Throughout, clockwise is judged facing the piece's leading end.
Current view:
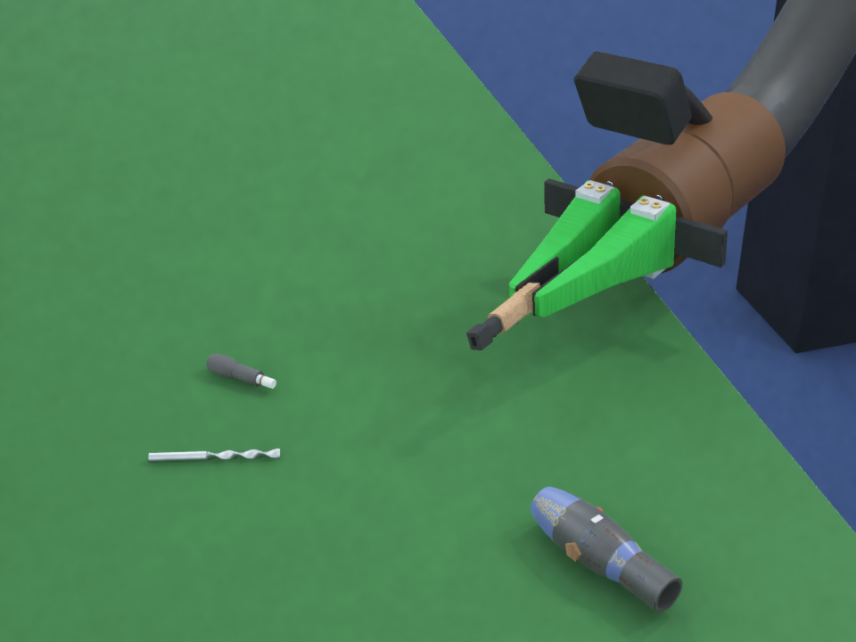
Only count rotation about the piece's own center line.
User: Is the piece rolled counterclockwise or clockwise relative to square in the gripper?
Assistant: counterclockwise
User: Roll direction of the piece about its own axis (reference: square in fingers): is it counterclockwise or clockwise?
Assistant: counterclockwise
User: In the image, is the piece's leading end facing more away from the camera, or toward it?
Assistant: toward
